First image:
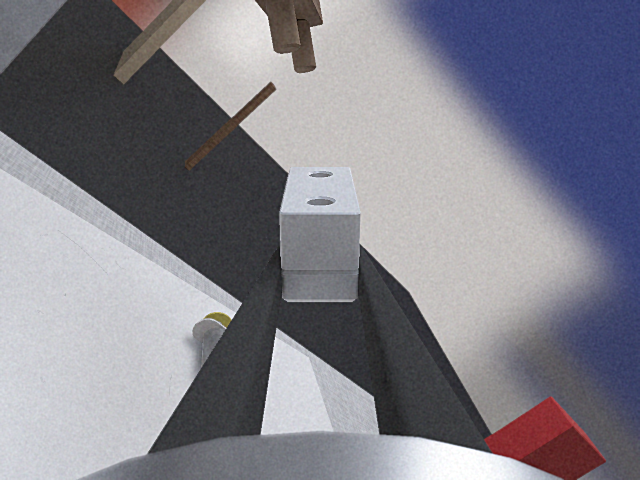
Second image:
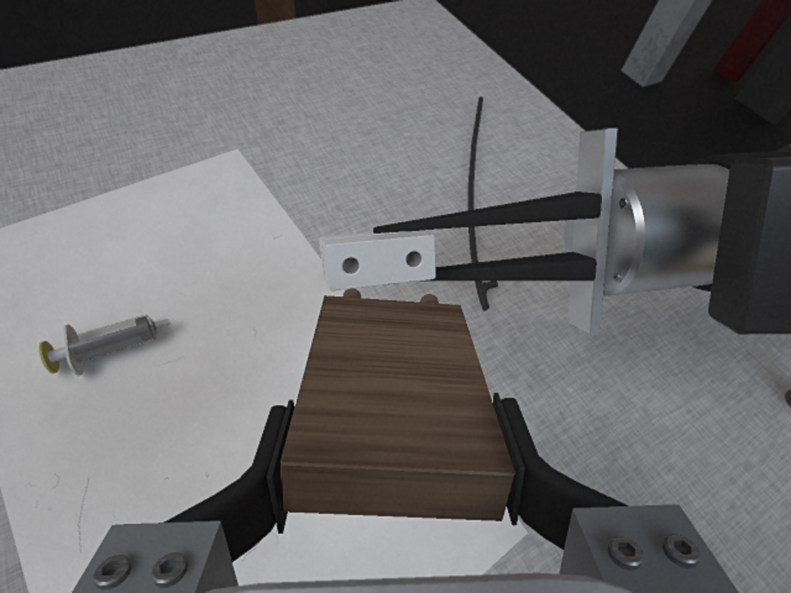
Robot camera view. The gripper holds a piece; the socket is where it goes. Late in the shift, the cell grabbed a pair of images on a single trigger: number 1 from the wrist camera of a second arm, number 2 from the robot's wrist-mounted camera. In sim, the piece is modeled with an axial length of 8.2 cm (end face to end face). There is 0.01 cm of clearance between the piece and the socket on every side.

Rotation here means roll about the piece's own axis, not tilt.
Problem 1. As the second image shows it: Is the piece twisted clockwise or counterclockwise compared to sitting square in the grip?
Clockwise
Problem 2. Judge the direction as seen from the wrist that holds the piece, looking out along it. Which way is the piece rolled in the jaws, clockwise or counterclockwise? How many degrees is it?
6° clockwise
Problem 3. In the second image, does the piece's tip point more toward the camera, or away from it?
Away
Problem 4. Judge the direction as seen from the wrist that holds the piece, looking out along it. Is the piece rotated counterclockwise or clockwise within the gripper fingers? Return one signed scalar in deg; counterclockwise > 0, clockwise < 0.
-6
